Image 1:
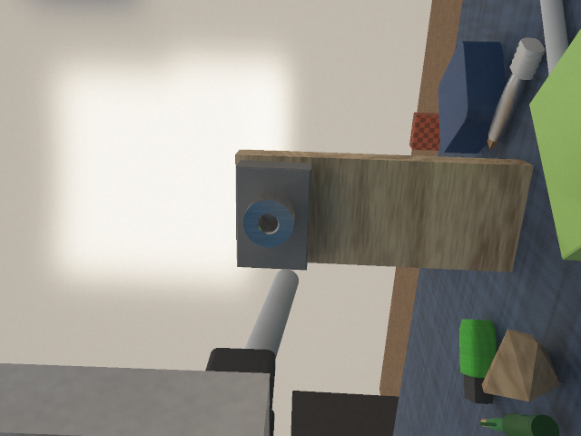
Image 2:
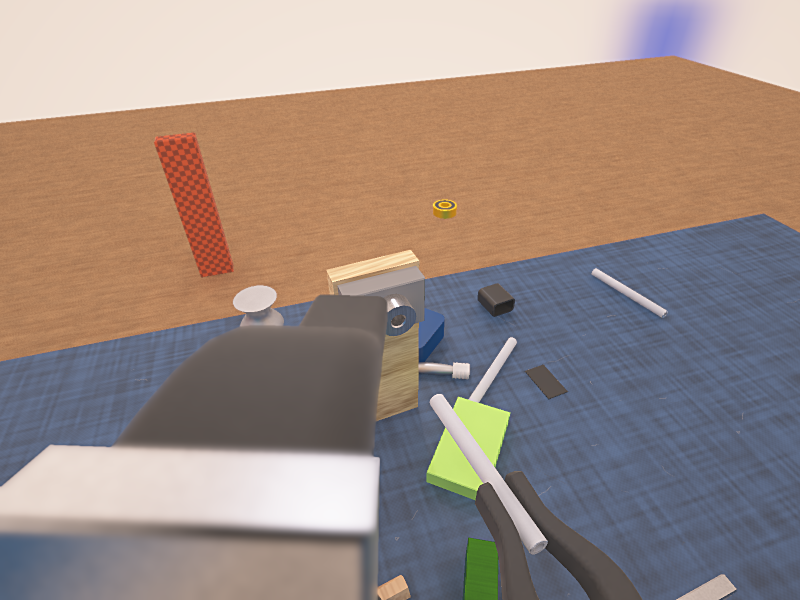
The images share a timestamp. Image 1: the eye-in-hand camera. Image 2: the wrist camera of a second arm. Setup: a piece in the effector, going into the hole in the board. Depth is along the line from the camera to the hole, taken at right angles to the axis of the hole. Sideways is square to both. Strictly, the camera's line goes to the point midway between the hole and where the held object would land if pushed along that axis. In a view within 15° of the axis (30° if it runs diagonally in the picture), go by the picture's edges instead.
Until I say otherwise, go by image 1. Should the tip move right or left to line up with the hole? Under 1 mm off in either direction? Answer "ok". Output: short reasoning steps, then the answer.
Tip at [286, 280], hole at [268, 224]
Gap along the axis ≈ 53.4 mm
Pushed straight in, it lands at [293, 225]
Its miss has a component of 25.3 px right
Scale that way ≈ 2.24 px/mm
Offset = 25.3 / 2.24 = 11.3 mm
So: left
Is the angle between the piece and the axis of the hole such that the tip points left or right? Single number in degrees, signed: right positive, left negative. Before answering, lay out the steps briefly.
Tip at [286, 280]
30 mm back along its center line: [270, 326]
If it were straight, that would be at [280, 329]
The difference has a component of 10.8 px left
At about 3.61 px/mm, that's 10.8 / 3.61 = 3.0 mm
Its rear end leans asin(3.0 / 30) = 6° that way, so its tip points right
So: 6
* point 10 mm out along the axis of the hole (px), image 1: [266, 232]
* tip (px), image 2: [436, 400]
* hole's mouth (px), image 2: [398, 321]
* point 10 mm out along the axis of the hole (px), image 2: [405, 331]
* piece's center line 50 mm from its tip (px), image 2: [488, 474]
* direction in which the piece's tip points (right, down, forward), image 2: [-0.39, -0.49, 0.78]
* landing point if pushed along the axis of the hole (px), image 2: [398, 335]
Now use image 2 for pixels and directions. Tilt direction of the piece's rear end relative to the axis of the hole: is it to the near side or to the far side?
near side
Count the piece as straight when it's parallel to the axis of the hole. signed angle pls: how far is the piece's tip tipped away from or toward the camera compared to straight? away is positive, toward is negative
+5°
